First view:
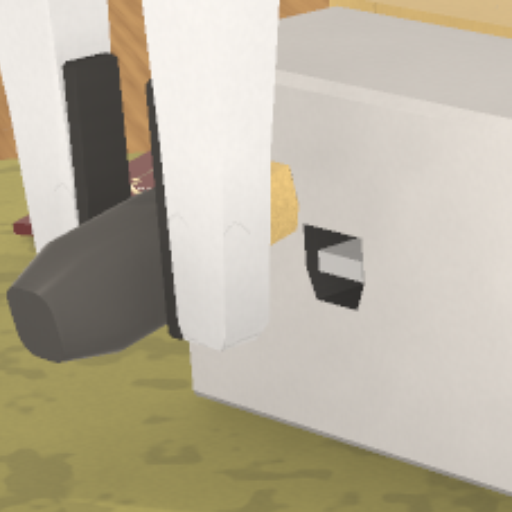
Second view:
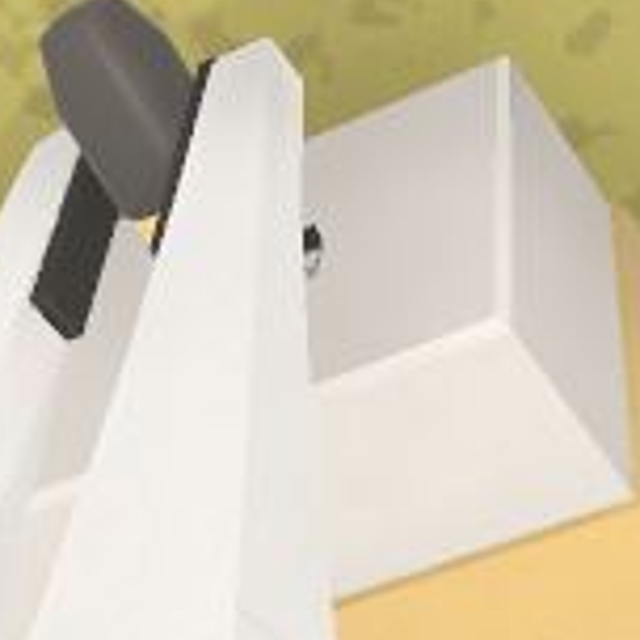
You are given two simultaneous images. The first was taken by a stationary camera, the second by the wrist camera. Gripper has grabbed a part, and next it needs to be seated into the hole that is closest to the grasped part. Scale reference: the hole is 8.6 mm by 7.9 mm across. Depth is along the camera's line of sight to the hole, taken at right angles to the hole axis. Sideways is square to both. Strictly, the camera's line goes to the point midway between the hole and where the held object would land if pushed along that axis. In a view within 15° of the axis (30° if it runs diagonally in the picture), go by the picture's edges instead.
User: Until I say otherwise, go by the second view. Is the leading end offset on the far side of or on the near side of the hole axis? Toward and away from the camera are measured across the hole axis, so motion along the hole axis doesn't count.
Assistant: near side

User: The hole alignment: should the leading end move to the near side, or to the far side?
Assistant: far side

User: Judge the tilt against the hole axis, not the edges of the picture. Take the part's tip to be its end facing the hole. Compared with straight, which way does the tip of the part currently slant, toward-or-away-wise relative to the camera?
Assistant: Toward the camera

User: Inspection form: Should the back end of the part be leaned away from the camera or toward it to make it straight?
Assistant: The back end should be leaned 10° toward the camera.

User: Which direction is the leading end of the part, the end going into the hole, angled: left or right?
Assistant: left

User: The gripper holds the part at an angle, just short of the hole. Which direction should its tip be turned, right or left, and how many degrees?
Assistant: Right, 7 degrees
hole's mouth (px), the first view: (334, 268)
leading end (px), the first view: (271, 191)
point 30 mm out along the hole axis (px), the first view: (102, 343)
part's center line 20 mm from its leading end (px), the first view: (119, 277)
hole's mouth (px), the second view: (285, 261)
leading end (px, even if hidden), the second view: (245, 283)
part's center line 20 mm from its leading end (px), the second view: (136, 110)
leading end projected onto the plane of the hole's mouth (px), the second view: (283, 329)
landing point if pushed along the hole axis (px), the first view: (321, 176)

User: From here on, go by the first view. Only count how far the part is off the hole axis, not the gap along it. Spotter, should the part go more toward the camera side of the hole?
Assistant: No

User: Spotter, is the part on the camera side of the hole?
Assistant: Yes

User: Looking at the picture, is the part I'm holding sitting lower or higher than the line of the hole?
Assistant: higher

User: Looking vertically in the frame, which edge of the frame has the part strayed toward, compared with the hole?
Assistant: The top edge

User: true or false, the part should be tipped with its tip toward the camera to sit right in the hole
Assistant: false

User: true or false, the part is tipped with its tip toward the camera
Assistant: true
